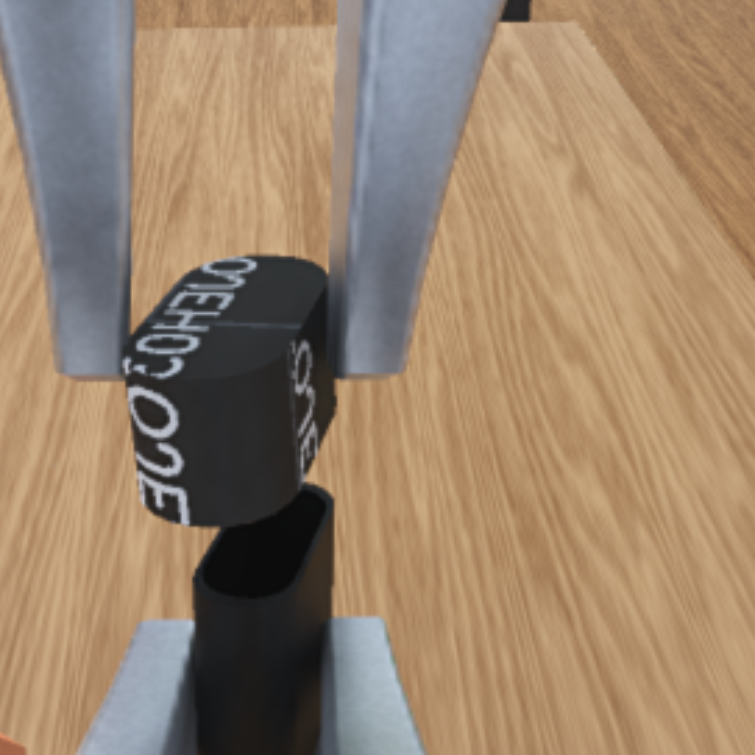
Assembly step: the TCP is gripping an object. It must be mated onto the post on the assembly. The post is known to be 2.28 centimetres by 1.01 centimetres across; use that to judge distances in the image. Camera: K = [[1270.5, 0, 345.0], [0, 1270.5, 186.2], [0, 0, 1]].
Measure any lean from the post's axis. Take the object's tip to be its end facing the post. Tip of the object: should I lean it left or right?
Left.
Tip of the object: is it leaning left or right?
Right.
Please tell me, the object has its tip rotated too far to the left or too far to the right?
Too far to the right.
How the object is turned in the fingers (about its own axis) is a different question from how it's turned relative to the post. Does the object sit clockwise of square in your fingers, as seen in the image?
Yes
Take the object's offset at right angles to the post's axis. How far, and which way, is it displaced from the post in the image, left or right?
2.2 mm left
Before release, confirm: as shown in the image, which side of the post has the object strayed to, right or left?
Left
